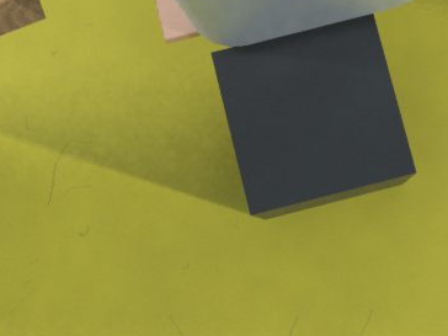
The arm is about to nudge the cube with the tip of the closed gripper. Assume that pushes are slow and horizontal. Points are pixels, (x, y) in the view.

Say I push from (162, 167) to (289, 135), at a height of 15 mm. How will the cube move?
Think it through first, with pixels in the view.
In the view, it goes mostly right.
The center of mass is at (314, 124). Projected to the push's height, it's at (315, 129).
The push's line passes through the center of mass.
Pushing right, through the center of mass, slides it with almost no turn.
Answer: It slides along with almost no turn.
